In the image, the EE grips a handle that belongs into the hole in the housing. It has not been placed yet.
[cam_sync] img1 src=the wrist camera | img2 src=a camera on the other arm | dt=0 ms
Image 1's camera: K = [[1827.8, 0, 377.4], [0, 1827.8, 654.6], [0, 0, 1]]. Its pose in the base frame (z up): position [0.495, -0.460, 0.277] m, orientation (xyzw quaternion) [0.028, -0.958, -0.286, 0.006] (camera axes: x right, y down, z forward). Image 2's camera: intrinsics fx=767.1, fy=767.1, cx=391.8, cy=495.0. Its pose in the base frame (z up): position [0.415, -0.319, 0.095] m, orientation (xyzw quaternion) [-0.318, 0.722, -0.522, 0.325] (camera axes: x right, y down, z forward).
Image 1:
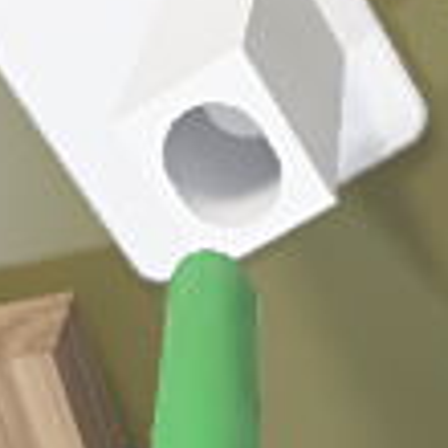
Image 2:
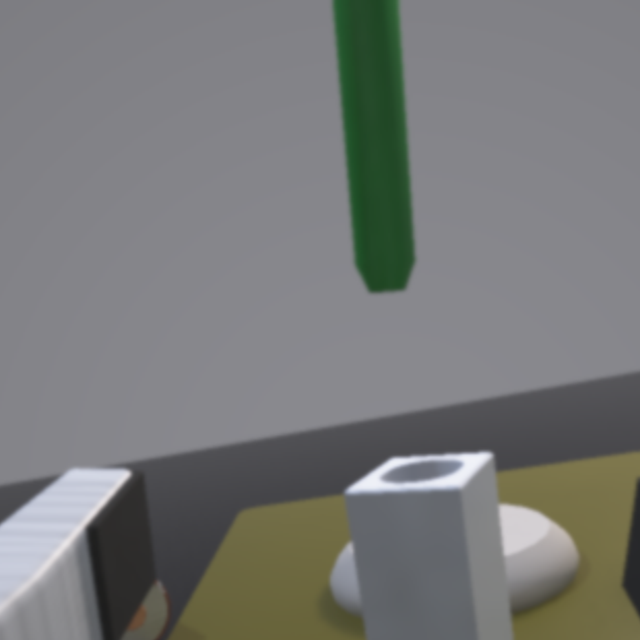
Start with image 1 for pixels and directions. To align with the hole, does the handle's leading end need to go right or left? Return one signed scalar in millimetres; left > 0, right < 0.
2
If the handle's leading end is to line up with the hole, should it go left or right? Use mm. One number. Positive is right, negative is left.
-2
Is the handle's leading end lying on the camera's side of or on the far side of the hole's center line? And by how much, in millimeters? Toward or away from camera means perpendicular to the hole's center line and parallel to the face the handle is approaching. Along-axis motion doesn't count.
Far side, 3 mm
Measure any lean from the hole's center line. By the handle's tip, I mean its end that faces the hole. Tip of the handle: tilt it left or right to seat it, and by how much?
Right by 3°
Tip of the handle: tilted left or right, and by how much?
Left by 3°
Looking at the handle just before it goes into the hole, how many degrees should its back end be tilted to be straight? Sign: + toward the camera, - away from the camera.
-2°
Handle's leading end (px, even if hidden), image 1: (215, 282)
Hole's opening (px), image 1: (222, 166)
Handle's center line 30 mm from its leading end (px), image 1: (209, 398)
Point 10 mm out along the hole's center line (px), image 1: (215, 195)
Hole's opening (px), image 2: (421, 470)
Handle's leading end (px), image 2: (387, 291)
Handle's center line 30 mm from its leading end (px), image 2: (370, 62)
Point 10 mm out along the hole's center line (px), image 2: (413, 408)
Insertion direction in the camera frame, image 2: [0.14, 0.96, 0.24]
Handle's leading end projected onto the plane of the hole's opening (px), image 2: (412, 476)
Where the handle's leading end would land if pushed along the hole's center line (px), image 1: (234, 192)
